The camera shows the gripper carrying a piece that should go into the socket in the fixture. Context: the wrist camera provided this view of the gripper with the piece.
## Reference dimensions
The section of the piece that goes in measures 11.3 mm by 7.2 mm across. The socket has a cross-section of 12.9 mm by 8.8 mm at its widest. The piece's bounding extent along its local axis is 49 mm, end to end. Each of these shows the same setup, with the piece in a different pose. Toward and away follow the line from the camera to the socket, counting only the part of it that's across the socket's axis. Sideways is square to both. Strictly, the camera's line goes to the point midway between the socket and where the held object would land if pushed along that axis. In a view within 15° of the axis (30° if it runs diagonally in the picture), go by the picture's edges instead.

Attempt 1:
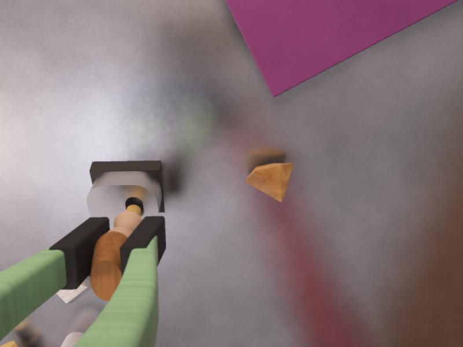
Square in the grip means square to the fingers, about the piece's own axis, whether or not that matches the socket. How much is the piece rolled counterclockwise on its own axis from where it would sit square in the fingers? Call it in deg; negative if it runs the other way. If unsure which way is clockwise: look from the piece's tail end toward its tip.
-9
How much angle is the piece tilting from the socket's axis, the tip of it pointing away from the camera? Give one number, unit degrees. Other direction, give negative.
4
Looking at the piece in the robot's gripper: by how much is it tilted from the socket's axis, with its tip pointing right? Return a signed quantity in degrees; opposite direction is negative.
2
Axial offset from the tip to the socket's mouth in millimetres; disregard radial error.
3 mm

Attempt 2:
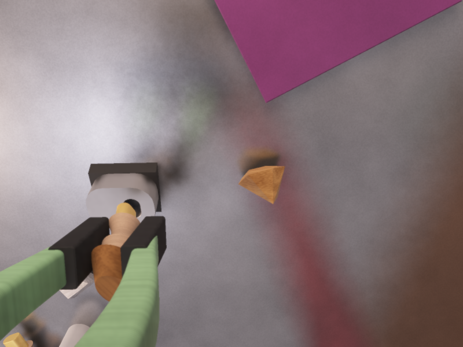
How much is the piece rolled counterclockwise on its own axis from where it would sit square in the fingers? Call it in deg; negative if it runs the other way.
23
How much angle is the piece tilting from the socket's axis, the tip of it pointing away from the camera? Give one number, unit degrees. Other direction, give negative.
0
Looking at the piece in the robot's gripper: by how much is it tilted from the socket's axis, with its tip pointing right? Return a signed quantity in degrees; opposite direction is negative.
-7
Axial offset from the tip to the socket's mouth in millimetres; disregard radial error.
9 mm

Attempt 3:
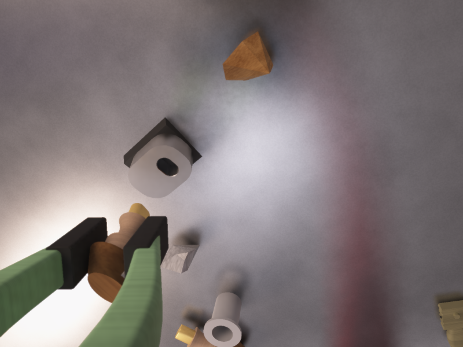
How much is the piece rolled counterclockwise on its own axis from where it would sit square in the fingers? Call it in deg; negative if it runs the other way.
30
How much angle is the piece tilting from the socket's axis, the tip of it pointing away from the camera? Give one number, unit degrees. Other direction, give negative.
-2
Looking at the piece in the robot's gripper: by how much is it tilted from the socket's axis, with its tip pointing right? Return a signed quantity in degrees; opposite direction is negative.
4
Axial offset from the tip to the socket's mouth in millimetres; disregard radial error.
25 mm

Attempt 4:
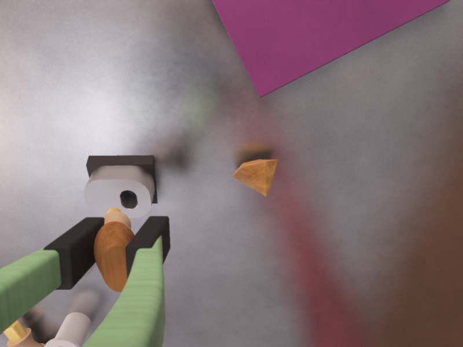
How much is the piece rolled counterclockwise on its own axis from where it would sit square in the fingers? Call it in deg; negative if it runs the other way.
2
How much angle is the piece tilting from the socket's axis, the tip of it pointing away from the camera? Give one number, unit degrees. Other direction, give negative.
20
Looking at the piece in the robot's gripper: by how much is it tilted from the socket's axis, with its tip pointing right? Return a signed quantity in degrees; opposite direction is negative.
-10
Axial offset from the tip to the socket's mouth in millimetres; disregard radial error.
17 mm

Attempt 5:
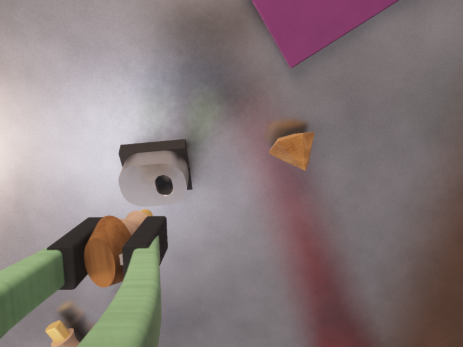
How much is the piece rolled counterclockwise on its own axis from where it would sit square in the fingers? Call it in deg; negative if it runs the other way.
3
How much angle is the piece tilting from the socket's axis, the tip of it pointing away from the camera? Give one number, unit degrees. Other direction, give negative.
15
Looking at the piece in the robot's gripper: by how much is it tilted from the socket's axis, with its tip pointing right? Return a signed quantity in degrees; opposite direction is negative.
16
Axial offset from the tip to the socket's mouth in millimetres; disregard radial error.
17 mm

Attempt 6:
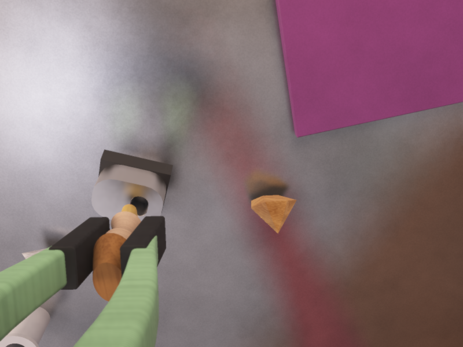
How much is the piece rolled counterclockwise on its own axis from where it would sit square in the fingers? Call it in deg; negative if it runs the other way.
0
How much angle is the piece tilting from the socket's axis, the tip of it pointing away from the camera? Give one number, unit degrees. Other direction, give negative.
6
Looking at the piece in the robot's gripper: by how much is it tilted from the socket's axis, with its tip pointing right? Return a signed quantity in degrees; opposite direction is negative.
-1
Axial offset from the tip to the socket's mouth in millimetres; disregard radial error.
4 mm

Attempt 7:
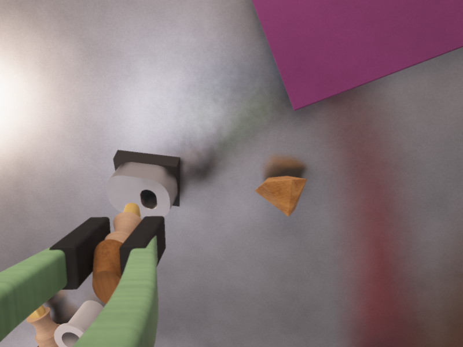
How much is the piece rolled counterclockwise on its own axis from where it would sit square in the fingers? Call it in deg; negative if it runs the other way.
0
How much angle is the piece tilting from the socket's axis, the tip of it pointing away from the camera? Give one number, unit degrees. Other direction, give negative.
6
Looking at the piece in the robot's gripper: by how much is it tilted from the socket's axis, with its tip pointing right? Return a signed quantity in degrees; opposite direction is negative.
-10
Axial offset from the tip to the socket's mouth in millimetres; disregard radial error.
14 mm

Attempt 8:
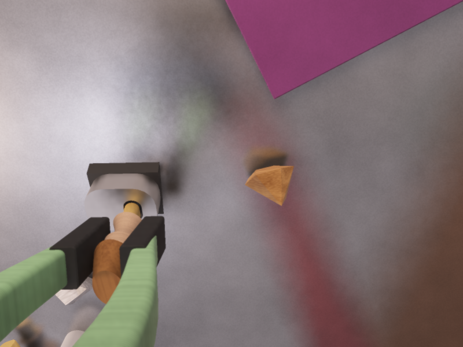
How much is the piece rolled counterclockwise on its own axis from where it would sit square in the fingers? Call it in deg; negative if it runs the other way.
0
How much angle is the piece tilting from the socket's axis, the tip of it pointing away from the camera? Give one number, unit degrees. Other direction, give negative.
0
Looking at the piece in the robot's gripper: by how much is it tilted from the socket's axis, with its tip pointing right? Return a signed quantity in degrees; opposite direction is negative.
0
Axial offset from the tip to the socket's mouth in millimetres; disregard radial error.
0 mm
